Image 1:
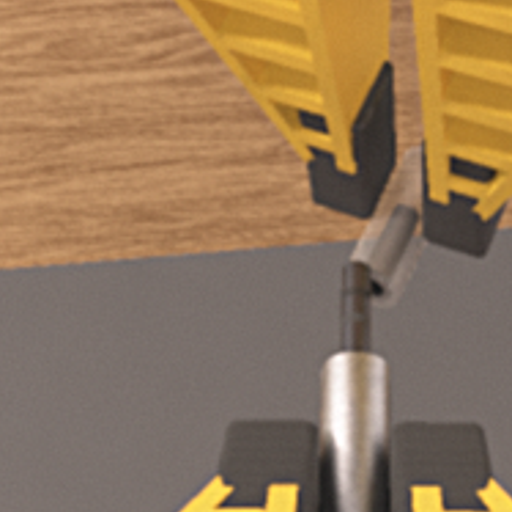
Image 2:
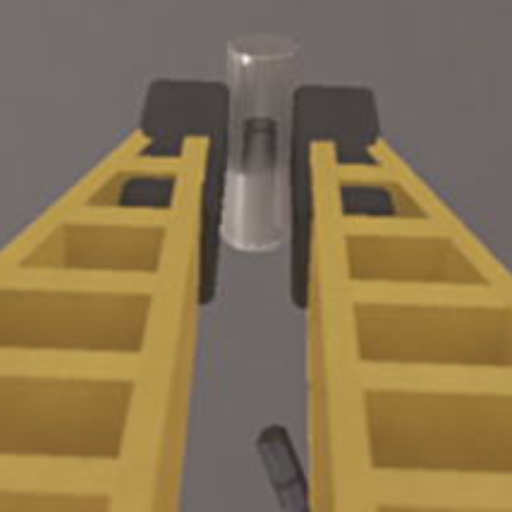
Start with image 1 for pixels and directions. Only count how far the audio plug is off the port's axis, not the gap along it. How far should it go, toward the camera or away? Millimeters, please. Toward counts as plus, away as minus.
-19.8 mm
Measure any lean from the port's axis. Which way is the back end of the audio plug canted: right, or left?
It's canted right.
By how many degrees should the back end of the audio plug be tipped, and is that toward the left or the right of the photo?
22°, toward the left.
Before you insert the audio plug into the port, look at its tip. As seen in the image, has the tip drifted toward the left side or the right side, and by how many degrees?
The left side, 22 degrees
